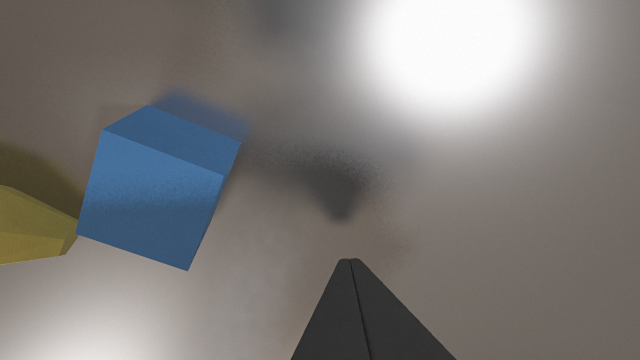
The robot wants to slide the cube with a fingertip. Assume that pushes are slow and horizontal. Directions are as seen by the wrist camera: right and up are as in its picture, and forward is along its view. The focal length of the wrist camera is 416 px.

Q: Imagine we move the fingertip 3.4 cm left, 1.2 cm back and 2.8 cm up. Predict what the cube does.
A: It slides, and turns counterclockwise by about 25° (seen from above).

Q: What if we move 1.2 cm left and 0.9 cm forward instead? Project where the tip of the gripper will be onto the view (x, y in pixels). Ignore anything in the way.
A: (309, 257)

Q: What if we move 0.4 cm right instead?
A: (362, 263)
